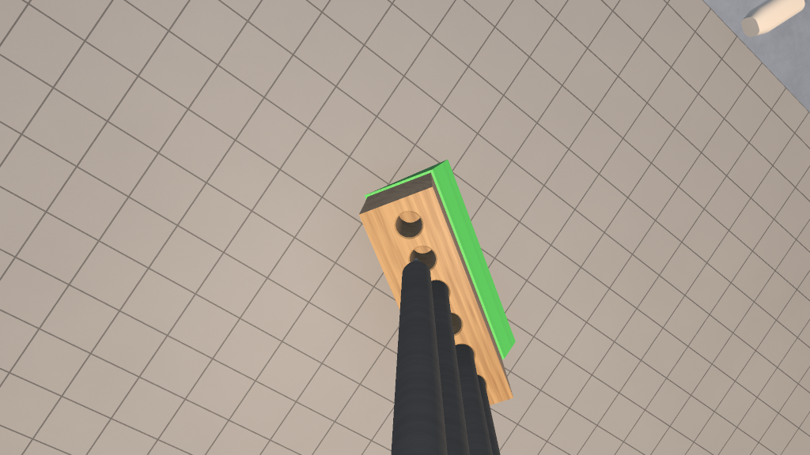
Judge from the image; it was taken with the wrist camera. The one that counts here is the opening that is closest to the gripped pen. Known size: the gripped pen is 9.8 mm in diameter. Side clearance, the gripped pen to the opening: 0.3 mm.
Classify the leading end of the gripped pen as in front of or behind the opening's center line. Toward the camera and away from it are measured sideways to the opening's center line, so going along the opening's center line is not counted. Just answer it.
in front
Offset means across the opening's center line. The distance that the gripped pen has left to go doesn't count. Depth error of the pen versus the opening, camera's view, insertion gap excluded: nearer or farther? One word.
nearer
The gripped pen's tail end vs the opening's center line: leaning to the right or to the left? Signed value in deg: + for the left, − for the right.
-1
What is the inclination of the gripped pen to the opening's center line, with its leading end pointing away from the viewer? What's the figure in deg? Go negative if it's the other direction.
0
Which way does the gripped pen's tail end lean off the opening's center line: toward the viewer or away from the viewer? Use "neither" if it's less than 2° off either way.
neither
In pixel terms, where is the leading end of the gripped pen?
(416, 259)
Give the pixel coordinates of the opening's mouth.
(422, 259)
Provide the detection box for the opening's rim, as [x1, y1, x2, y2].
[409, 247, 435, 271]
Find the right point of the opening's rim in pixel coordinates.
(435, 259)
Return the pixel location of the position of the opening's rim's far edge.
(422, 271)
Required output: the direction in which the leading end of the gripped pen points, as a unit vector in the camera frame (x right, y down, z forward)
[0.02, -0.26, 0.97]
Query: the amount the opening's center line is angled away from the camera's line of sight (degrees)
19°
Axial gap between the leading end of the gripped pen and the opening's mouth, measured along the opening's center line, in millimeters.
12 mm
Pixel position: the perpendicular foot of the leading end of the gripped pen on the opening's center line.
(422, 269)
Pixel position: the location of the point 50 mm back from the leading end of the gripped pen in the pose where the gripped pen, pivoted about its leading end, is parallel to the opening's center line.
(414, 317)
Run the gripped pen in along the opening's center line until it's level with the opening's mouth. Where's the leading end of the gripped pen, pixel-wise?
(416, 249)
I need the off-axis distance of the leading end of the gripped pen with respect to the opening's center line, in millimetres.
5 mm
